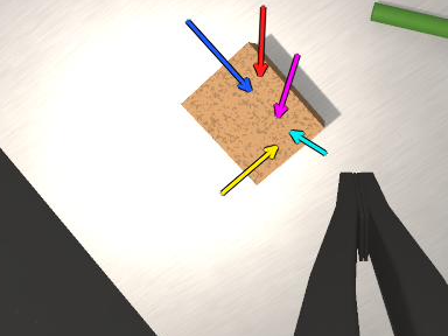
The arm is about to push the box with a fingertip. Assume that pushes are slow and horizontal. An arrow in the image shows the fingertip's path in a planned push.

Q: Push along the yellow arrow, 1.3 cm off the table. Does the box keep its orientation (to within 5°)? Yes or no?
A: No
